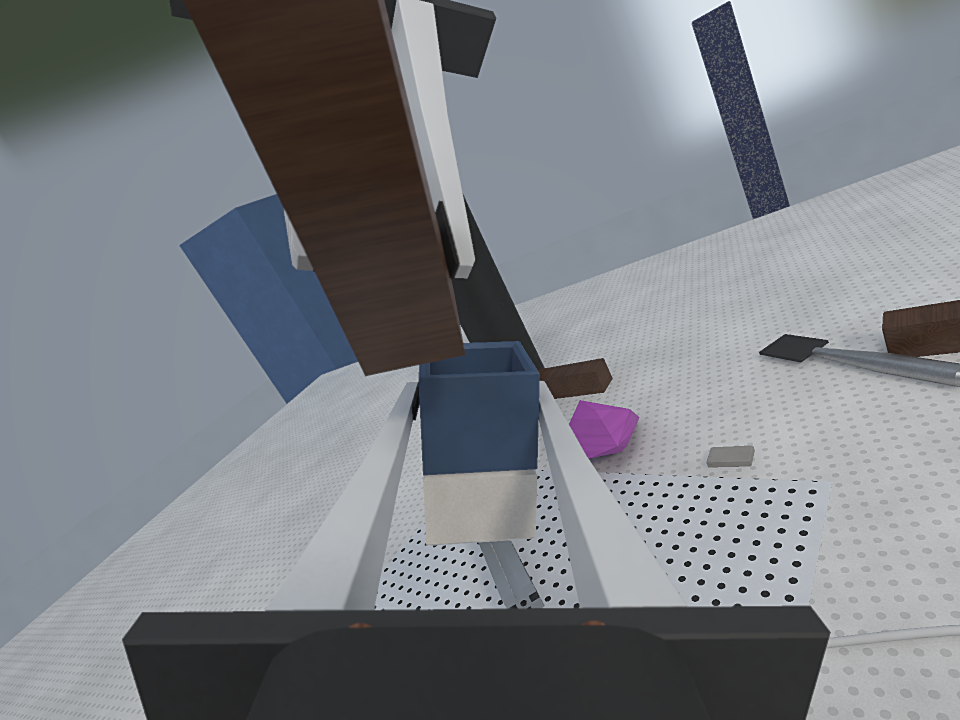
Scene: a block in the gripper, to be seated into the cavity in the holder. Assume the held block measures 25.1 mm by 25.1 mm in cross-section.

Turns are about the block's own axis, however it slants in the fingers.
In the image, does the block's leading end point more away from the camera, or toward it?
away
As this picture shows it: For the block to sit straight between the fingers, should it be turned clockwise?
no
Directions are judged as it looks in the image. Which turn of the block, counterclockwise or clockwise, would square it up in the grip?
counterclockwise
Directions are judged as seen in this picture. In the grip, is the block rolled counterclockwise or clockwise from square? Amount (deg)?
clockwise, 7°
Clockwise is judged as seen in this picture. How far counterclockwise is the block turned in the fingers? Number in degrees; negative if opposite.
-7
